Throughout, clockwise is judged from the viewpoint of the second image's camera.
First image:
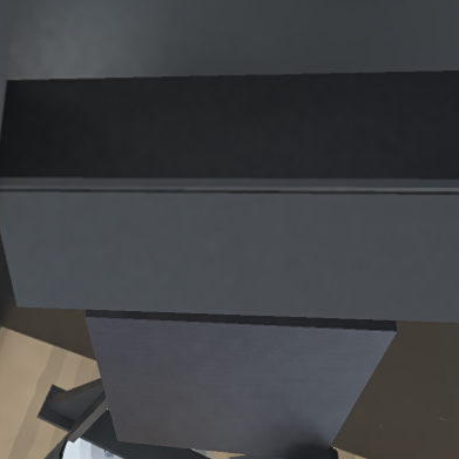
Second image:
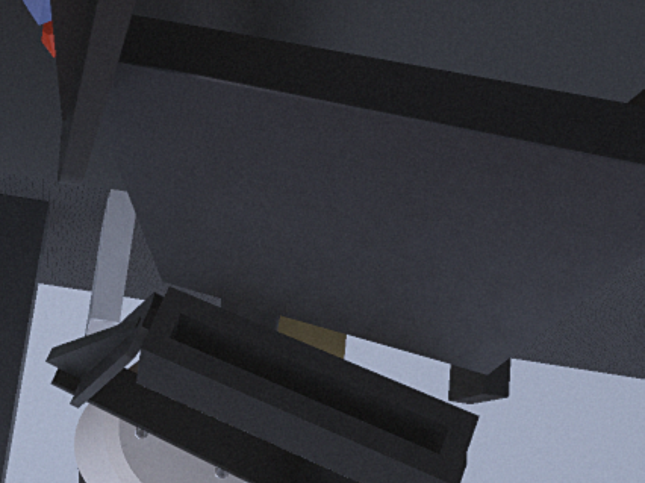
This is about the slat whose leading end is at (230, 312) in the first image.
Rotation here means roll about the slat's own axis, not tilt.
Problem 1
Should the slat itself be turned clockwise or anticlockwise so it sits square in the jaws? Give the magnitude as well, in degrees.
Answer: anticlockwise, 15 degrees

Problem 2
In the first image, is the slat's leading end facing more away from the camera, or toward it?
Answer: toward
